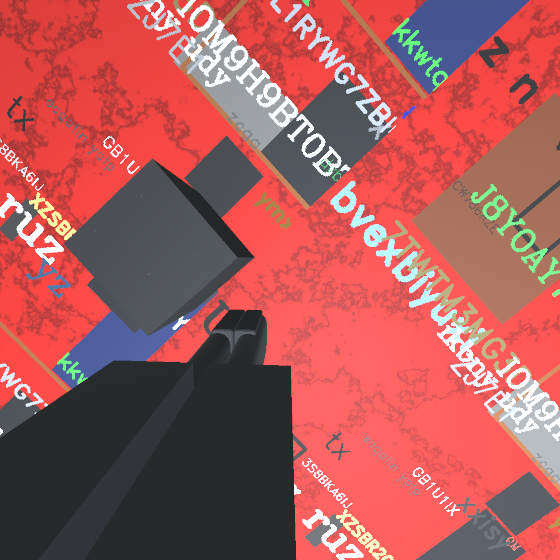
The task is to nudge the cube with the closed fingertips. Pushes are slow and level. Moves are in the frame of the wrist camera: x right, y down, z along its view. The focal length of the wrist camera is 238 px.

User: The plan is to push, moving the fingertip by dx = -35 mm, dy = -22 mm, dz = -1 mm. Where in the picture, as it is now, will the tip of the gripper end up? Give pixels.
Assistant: (177, 292)

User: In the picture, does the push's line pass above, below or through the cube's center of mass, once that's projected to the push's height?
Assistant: Below it

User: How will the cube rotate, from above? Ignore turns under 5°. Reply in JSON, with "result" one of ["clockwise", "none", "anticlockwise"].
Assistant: {"result": "clockwise"}
